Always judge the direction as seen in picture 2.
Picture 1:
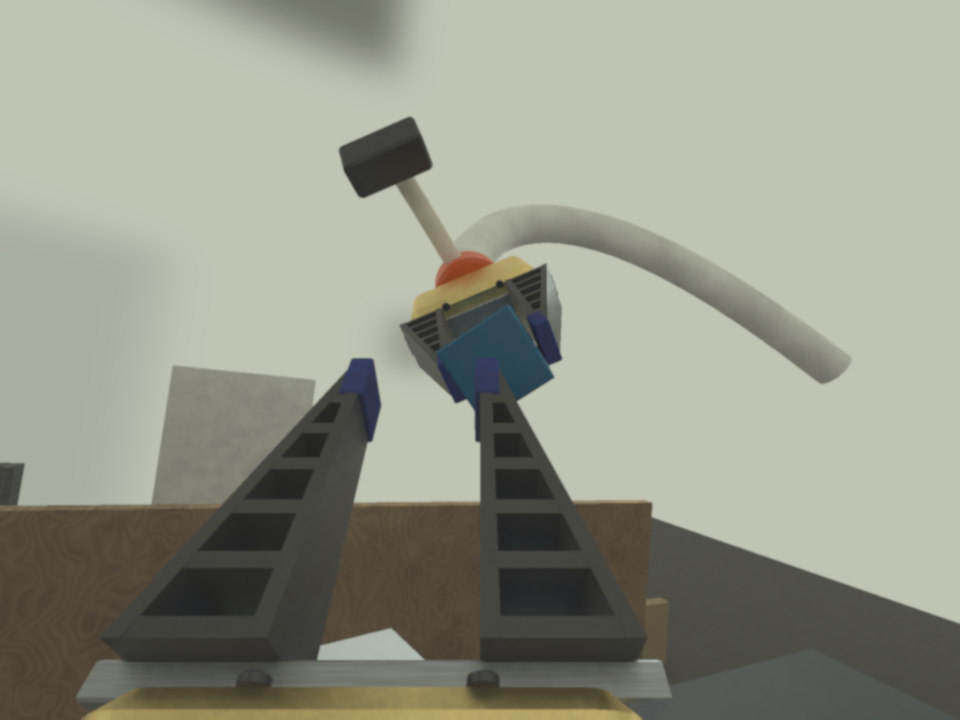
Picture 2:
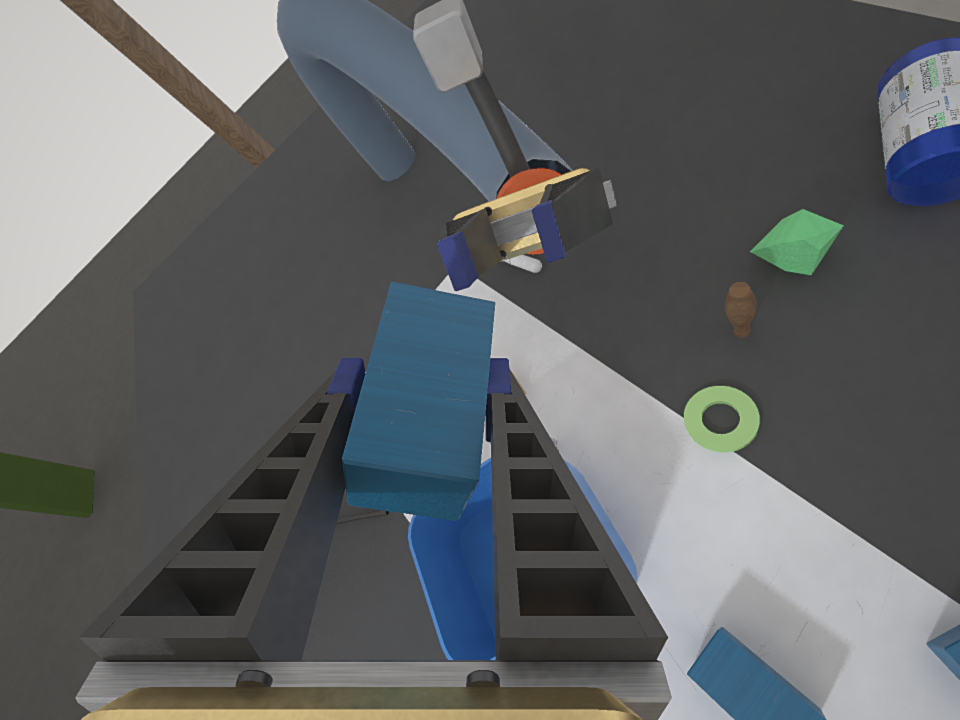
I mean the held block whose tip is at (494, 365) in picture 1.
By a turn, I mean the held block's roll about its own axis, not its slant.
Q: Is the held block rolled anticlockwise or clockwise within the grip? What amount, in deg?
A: Clockwise, 11 degrees

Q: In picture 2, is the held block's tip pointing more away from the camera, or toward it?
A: Away
